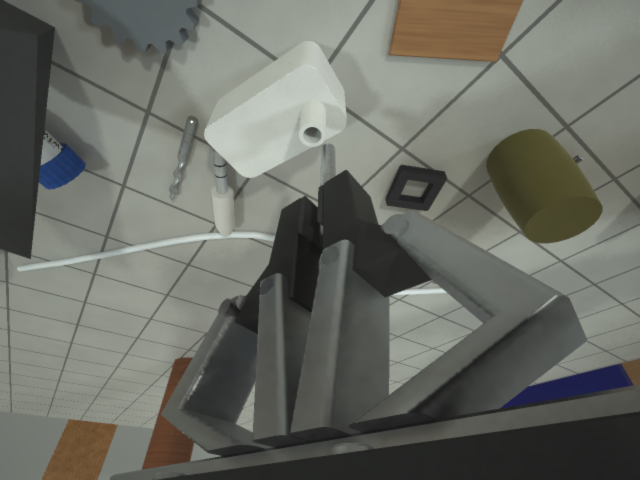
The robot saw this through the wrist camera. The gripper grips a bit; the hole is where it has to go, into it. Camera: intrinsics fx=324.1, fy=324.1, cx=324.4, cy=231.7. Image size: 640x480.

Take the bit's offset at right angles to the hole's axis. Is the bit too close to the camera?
No.
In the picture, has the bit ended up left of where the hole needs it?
No
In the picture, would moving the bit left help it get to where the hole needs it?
Yes
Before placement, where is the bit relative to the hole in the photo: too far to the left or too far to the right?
It's too far to the right.
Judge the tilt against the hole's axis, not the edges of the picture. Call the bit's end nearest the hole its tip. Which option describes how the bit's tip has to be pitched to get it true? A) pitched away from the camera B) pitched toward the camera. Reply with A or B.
B
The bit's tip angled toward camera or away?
away
